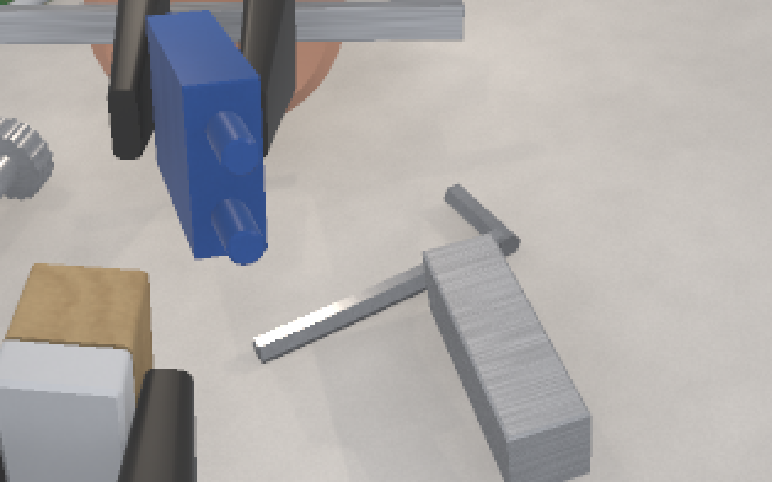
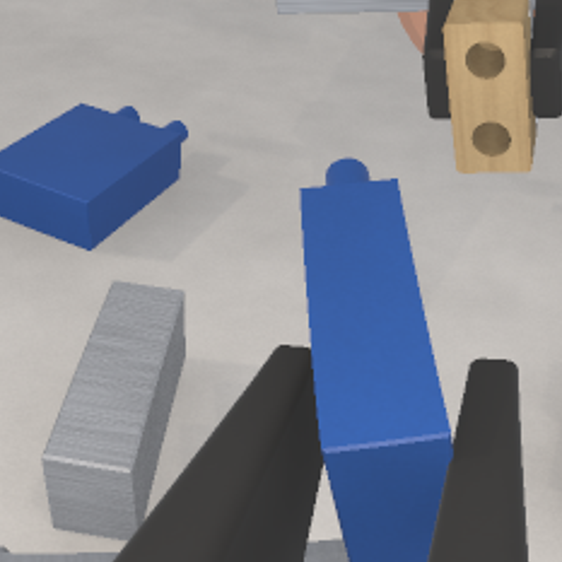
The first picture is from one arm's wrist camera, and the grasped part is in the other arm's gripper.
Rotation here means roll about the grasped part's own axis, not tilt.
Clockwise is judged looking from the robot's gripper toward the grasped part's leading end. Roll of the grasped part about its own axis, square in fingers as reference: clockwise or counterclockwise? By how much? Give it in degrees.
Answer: clockwise, 1°
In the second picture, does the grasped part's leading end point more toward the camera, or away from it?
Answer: away
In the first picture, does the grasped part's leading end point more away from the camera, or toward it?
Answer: toward
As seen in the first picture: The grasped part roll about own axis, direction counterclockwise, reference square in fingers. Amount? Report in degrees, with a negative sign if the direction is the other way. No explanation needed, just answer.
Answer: 1
